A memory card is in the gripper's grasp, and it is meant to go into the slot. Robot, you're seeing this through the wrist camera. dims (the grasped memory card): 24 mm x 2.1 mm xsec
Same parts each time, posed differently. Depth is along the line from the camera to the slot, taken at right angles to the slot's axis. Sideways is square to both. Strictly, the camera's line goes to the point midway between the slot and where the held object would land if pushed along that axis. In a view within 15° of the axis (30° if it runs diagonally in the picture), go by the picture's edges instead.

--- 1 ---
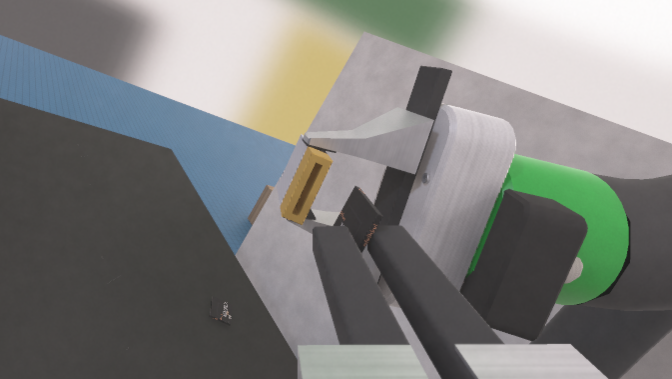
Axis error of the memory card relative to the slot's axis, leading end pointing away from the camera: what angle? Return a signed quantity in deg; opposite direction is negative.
0
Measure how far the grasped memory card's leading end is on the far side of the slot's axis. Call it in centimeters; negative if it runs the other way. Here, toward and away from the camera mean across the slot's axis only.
1.06

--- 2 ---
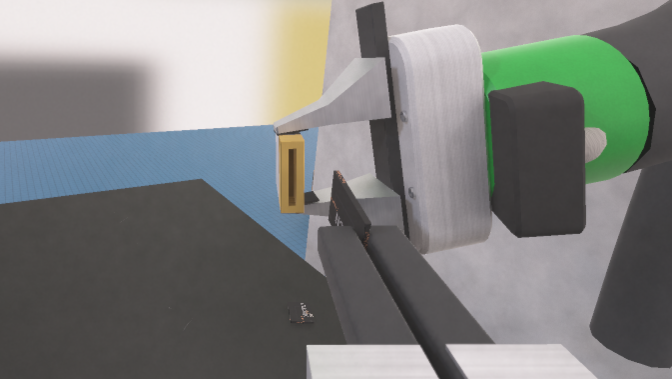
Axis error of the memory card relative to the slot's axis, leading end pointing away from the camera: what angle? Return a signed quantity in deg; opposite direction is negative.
-20
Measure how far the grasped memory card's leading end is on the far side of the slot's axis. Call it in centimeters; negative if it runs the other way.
1.02

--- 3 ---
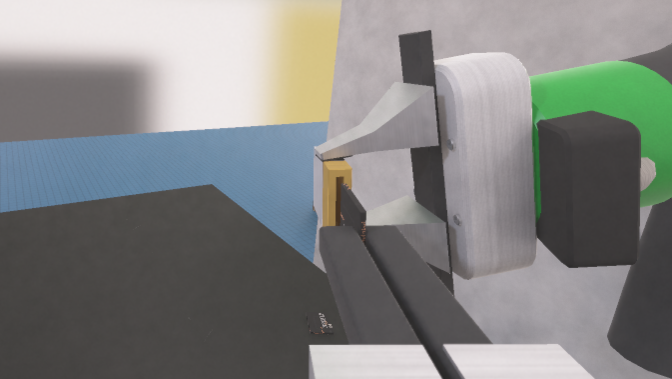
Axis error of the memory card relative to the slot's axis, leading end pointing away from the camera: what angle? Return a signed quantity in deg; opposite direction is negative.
0
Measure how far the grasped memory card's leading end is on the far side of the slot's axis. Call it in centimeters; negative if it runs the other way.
0.00

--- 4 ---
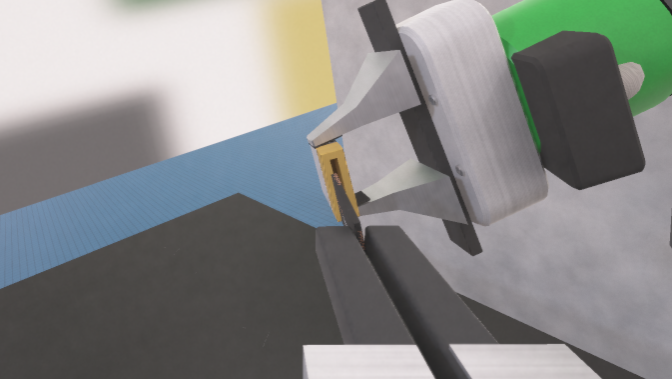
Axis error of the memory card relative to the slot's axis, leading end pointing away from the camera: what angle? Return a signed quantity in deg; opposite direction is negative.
-14

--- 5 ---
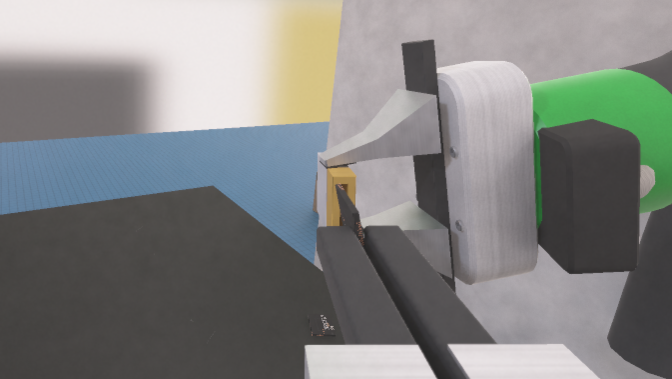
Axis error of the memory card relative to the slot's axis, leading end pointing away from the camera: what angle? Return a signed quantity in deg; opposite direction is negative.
0
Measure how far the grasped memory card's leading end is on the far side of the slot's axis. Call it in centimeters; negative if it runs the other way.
-0.44

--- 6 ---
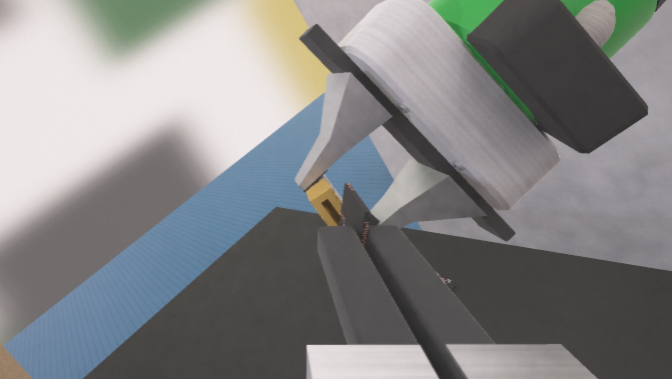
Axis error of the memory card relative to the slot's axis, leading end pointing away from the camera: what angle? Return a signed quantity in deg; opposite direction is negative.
0
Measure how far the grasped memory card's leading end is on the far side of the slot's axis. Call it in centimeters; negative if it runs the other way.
-0.52

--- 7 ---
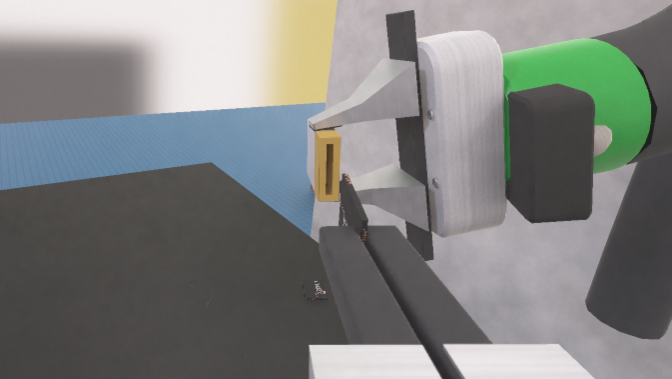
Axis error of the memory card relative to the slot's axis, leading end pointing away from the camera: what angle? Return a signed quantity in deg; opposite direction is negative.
-9
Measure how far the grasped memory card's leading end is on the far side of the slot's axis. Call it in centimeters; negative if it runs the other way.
0.28

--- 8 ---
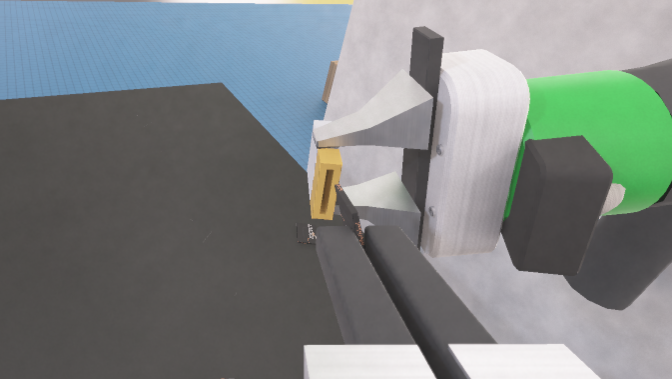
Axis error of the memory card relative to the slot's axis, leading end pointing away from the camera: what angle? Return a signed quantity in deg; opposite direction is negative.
15
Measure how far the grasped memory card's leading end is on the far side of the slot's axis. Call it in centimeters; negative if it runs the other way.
-0.62
